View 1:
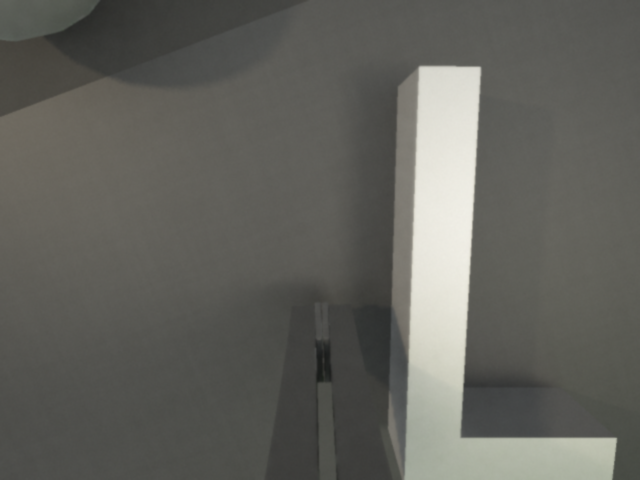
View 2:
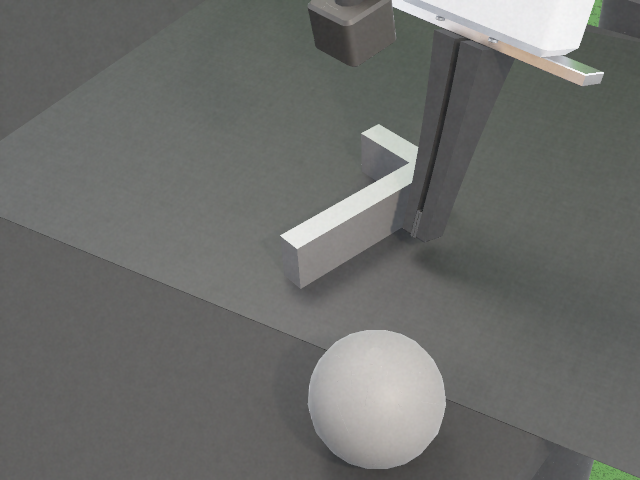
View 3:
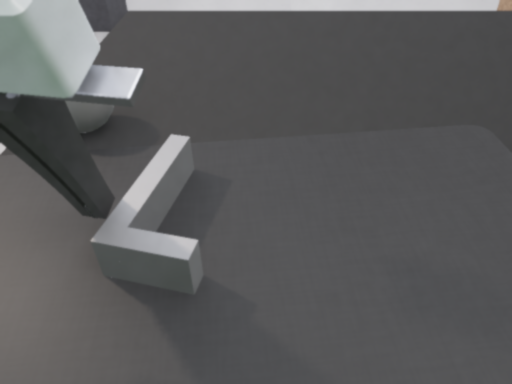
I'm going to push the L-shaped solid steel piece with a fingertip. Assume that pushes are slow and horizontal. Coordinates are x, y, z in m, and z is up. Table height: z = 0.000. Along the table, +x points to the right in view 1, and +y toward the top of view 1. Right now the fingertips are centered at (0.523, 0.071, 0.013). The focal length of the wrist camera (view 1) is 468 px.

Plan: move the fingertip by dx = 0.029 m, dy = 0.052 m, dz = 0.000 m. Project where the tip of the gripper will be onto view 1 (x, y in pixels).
(425, 147)

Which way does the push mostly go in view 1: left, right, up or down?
up

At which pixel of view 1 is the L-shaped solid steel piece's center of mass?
(451, 323)

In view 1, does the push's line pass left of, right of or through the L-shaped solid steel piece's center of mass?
Left of it

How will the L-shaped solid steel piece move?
It slides, and turns clockwise by about 15° (seen from above).
